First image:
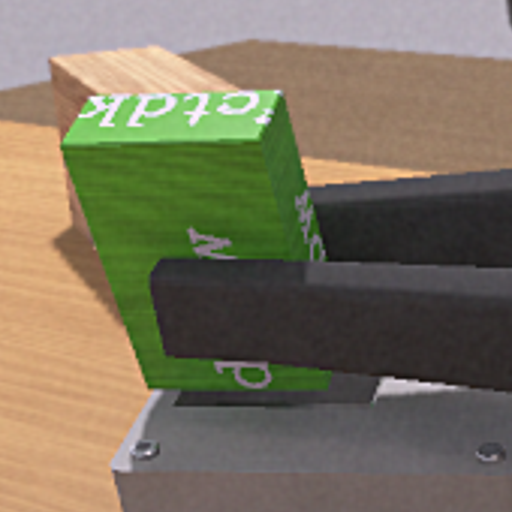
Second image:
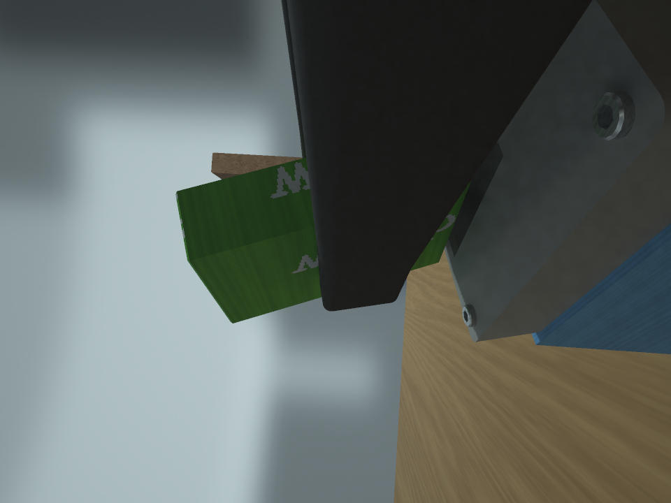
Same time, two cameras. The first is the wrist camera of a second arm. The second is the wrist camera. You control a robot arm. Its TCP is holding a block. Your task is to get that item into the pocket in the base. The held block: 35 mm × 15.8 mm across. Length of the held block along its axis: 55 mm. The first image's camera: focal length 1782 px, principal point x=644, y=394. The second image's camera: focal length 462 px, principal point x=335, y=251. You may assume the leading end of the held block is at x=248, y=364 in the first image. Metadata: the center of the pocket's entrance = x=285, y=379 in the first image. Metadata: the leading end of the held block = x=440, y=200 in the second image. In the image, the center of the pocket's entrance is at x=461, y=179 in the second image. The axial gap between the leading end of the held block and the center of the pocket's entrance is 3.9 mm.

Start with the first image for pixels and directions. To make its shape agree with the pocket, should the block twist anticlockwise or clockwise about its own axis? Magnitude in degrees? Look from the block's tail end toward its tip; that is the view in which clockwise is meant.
Anticlockwise, 1 degree
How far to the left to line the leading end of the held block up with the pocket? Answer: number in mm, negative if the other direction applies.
-6
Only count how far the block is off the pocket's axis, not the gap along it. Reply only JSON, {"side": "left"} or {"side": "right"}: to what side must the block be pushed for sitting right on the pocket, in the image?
{"side": "right"}
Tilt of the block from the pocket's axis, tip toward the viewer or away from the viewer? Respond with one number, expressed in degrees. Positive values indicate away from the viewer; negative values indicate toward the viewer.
7
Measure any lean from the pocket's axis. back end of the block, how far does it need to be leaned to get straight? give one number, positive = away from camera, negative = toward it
+7°
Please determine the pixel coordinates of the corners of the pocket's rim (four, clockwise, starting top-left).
x=207, y=356, x=387, y=357, x=367, y=404, x=180, y=403
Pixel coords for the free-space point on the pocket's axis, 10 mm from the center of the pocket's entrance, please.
x=276, y=334
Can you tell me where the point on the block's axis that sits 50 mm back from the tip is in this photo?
x=179, y=142
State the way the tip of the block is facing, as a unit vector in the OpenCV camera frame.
[0.09, 0.75, 0.65]
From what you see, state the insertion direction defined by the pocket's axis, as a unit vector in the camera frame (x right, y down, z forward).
[0.05, 0.84, 0.54]
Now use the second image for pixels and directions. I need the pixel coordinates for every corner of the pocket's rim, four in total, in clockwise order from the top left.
x=471, y=88, x=499, y=154, x=454, y=250, x=436, y=195
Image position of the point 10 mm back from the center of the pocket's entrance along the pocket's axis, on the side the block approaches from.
x=418, y=184
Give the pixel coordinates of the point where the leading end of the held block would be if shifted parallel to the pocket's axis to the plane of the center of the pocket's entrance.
x=456, y=198
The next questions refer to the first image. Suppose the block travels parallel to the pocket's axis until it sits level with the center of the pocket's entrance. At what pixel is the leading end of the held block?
x=252, y=381
